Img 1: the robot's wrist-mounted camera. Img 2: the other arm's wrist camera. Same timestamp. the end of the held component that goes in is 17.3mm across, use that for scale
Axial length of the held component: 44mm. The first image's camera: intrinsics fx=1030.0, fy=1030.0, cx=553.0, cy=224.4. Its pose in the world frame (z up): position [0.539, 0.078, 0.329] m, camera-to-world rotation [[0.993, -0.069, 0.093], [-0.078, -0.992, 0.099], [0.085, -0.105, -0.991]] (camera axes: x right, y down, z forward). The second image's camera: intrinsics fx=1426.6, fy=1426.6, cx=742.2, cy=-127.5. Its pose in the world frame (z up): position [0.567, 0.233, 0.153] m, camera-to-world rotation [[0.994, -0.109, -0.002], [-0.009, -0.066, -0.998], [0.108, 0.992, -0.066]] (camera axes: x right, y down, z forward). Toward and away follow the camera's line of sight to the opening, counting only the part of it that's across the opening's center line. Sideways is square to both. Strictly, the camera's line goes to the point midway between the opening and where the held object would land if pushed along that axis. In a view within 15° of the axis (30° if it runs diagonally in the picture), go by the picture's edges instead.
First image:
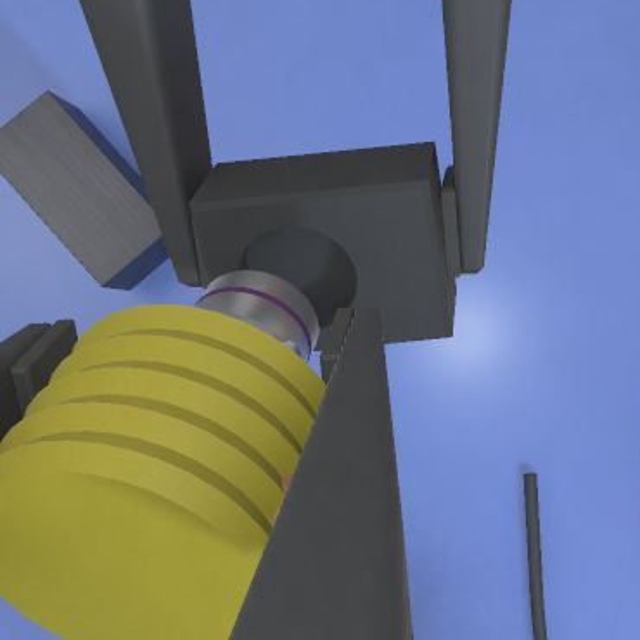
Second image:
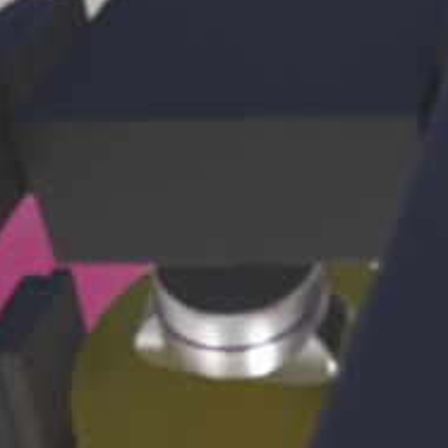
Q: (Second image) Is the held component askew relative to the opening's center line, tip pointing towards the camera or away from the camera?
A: Towards
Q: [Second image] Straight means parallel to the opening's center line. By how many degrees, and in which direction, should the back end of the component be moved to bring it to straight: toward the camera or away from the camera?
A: 12.9°, toward the camera
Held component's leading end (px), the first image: x=262, y=315
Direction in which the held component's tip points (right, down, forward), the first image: [0.13, -0.57, 0.81]
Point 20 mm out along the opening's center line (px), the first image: x=270, y=350
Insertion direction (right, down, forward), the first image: [-0.04, -0.42, 0.91]
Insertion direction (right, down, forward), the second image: [-0.03, -0.89, -0.45]
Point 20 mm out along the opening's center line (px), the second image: x=287, y=322
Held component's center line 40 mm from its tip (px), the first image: x=135, y=543
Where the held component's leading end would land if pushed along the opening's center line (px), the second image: x=220, y=174
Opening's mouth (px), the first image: x=297, y=280
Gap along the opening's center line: 9.8 mm
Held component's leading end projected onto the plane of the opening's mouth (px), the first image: x=275, y=283
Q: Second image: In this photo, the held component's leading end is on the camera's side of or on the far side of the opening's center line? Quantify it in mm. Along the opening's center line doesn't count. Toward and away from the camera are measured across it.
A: Far side, 1.6 mm
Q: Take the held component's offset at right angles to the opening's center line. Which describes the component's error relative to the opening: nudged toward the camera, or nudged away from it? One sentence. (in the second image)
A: It's nudged away from the camera.
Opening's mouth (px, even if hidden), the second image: x=252, y=174
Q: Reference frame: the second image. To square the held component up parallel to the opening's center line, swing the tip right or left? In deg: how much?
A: Left, 5.5°
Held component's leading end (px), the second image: x=239, y=249
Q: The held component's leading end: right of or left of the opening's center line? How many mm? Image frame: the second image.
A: Left, 2.9 mm
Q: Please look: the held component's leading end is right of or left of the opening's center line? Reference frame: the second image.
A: Left
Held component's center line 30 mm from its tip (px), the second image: x=253, y=414
